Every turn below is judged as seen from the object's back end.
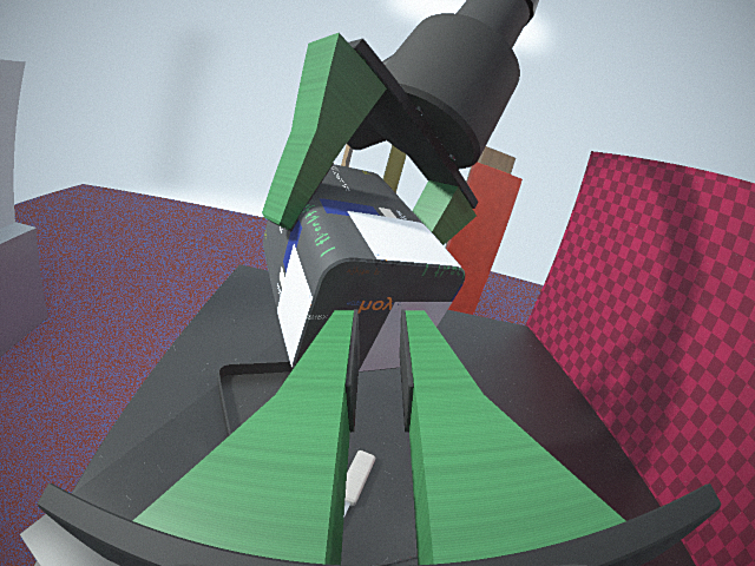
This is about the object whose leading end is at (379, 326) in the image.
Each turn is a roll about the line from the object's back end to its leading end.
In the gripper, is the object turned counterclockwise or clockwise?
clockwise
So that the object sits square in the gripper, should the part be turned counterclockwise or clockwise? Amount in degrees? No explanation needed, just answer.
29° counterclockwise
